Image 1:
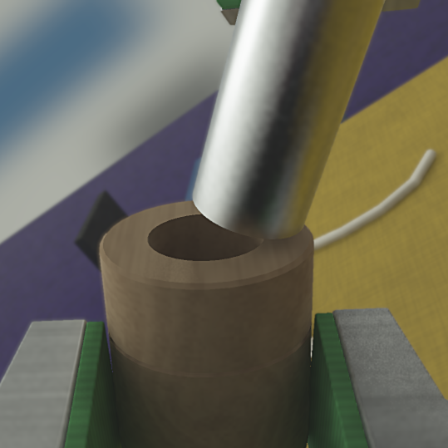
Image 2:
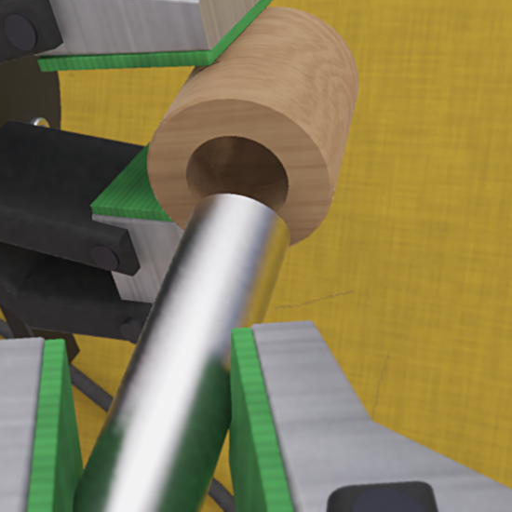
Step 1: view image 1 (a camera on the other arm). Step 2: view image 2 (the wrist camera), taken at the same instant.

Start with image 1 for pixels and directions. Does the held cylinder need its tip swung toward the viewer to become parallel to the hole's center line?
Yes
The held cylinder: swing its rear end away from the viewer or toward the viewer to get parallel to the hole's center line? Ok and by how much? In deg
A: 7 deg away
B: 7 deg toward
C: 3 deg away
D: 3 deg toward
A
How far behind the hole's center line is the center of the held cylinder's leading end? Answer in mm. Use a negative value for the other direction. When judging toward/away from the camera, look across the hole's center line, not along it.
0.4
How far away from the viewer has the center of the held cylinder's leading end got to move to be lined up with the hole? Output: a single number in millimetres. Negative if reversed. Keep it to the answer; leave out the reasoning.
-0.4
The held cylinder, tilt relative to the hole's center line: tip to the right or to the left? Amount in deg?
15 deg left
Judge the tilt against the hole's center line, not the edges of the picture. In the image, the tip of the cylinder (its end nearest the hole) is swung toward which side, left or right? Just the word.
left
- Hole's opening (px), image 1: (205, 235)
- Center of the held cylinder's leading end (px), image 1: (248, 207)
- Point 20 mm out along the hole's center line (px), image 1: (197, 22)
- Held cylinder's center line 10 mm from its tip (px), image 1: (277, 111)
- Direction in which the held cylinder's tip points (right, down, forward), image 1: [-0.22, 0.83, 0.51]
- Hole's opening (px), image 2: (236, 181)
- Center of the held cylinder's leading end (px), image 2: (240, 227)
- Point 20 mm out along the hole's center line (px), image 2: (185, 302)
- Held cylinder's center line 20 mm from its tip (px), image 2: (180, 388)
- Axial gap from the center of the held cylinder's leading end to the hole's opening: 2.7 mm
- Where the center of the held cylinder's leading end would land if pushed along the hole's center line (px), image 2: (245, 212)
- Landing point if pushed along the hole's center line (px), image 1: (248, 232)
